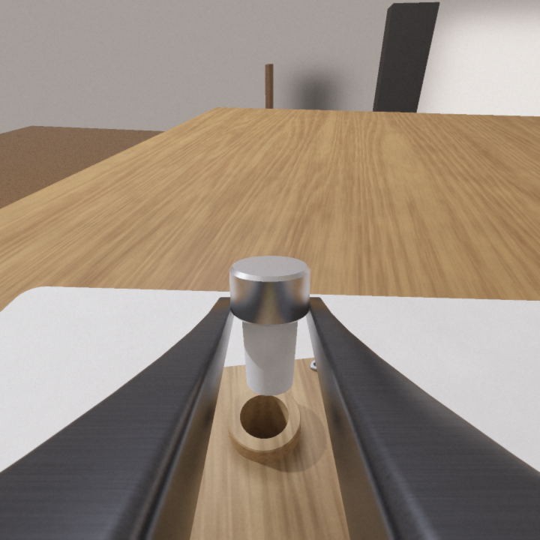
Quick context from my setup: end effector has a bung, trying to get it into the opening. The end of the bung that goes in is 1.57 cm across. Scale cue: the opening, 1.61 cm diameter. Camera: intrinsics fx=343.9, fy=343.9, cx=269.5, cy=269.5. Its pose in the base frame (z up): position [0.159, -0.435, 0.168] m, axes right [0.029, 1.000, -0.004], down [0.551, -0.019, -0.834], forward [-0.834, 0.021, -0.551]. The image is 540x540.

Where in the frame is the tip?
(269, 381)

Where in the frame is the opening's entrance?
(264, 415)

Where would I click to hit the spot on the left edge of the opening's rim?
(239, 415)

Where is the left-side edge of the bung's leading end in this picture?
(247, 381)

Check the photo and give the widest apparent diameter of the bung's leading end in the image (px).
46

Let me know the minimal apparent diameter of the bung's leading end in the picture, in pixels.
28

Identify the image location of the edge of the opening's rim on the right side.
(288, 414)

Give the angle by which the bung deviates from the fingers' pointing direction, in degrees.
90.0

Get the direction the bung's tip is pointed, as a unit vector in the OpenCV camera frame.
[0.00, 0.96, 0.29]

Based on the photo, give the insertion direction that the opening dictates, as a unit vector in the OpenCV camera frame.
[0.00, 0.83, 0.55]

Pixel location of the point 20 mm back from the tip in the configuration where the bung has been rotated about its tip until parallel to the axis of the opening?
(269, 332)

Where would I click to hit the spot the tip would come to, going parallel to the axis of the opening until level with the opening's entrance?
(270, 415)

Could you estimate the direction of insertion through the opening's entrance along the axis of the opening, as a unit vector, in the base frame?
[0.00, 0.00, -1.00]

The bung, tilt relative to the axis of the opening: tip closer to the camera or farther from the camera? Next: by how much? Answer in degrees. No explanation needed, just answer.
16.5 deg closer

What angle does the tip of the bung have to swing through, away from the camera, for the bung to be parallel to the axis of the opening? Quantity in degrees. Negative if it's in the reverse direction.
+16.5

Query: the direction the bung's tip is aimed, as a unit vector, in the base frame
[0.28, -0.01, -0.96]

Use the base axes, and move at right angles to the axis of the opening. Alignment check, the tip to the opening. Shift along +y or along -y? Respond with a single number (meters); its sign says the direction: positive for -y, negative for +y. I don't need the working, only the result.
+0.0019

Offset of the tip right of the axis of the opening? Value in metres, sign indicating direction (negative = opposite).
+0.0019
